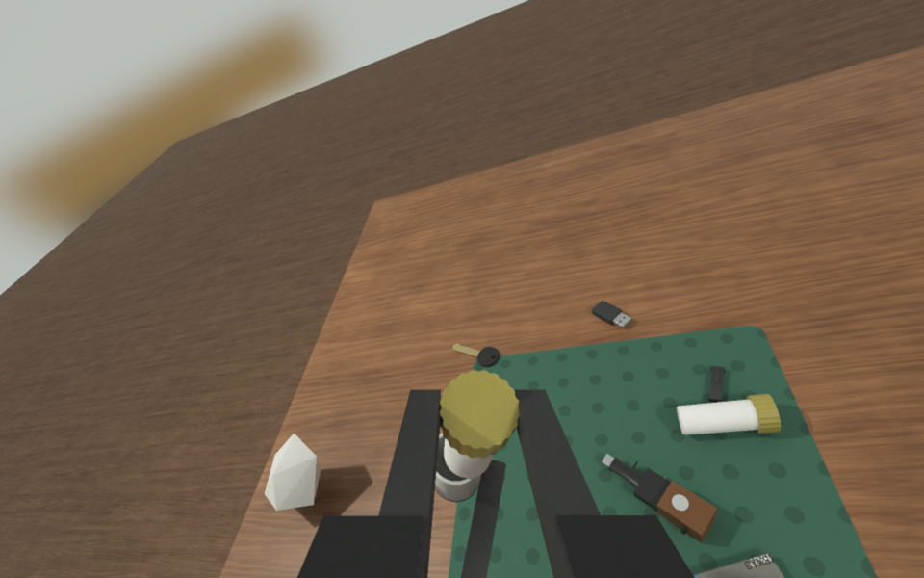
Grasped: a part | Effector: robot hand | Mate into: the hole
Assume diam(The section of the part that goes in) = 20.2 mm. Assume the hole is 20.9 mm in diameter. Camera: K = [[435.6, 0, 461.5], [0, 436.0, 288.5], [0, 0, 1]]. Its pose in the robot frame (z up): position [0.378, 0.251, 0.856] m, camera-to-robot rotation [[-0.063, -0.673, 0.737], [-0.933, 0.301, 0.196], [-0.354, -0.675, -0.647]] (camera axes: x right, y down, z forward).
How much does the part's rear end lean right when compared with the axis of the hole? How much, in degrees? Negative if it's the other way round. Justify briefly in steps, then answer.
Tip at (467, 453)
50 mm back along its center line: (477, 415)
If it were straight, that would be at (470, 403)
The difference has a component of 7.6 px right
At about 3.01 px/mm, that's 7.6 / 3.01 = 2.5 mm
Its rear end leans asin(2.5 / 50) = 3° that way, so its tip points left
Final answer: 3

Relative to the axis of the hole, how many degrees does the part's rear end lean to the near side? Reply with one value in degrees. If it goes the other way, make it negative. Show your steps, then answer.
Tip at (467, 453)
50 mm back along its center line: (477, 415)
If it were straight, that would be at (470, 403)
The difference has a component of 12.4 px to the near side
At about 2.86 px/mm, that's 12.4 / 2.86 = 4.3 mm
Its rear end leans asin(4.3 / 50) = 5° that way, so its tip points to the far side
Final answer: 5

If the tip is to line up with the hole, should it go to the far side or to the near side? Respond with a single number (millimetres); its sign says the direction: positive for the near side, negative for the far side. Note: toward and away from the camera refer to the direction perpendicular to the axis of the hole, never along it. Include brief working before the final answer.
Tip at (467, 453), hole at (456, 455)
Gap along the axis ≈ 3.2 mm
Pushed straight in, it lands at (467, 455)
Its miss has a component of 0.4 px to the far side
Scale that way ≈ 2.37 px/mm
Offset = 0.4 / 2.37 = 0.2 mm
Final answer: 0.2

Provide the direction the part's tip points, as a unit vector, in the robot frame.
[0.24, 0.38, -0.89]

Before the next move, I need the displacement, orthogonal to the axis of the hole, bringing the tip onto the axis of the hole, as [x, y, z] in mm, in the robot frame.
[0.2, 4.6, 1.8]

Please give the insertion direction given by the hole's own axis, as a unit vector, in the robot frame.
[0.15, 0.35, -0.93]
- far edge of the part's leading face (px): (468, 431)
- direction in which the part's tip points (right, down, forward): [-0.05, 0.56, 0.83]
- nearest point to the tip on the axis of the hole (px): (456, 453)
